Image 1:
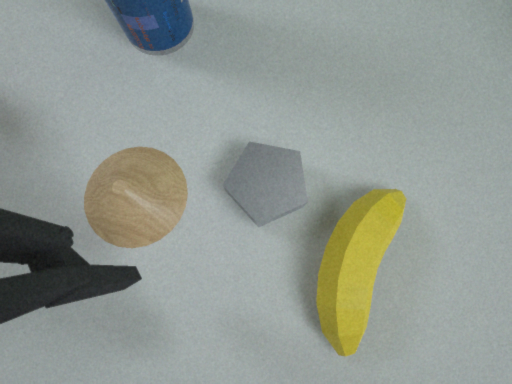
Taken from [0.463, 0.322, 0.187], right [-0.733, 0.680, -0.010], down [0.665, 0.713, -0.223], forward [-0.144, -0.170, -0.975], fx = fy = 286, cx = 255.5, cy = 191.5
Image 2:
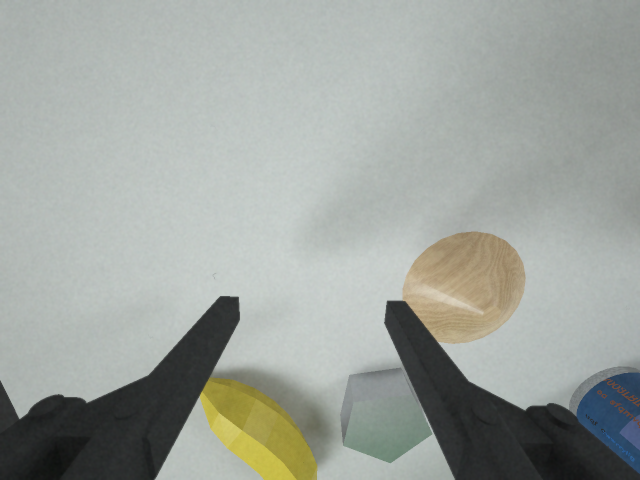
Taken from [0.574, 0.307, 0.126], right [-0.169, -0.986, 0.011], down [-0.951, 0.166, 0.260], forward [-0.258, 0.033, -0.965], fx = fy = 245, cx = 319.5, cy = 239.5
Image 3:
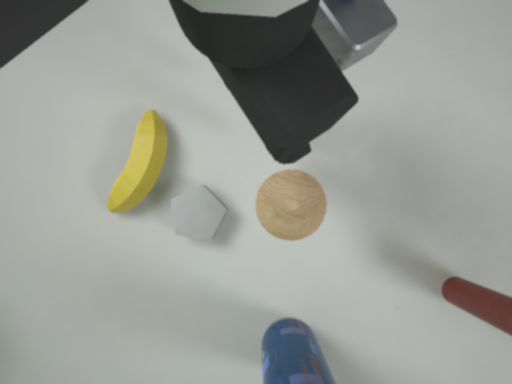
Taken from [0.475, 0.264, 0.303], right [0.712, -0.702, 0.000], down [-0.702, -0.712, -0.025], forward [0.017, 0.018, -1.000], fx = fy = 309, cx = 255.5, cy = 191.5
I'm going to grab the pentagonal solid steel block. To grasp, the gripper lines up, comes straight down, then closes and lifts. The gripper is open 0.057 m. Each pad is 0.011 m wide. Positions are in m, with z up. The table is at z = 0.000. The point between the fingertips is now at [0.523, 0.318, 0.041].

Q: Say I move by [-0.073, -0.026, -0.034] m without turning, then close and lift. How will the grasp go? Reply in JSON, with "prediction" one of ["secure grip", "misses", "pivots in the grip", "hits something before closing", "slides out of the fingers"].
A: {"prediction": "secure grip"}
